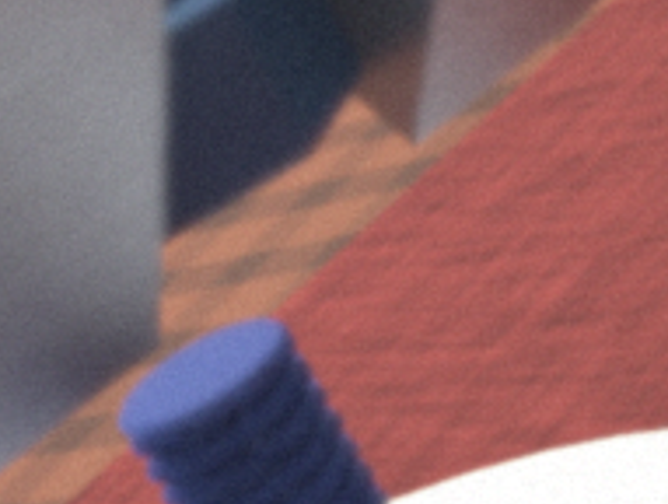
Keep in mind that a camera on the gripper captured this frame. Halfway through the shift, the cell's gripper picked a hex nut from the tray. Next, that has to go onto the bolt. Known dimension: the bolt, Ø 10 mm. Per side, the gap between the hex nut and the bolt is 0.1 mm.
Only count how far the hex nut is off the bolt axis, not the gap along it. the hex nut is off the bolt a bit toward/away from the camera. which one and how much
toward, 1.2 mm
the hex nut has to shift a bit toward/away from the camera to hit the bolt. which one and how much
away, 1.2 mm
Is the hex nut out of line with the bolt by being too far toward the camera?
Yes
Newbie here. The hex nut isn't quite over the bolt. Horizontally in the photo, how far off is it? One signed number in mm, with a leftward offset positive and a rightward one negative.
-5.1 mm
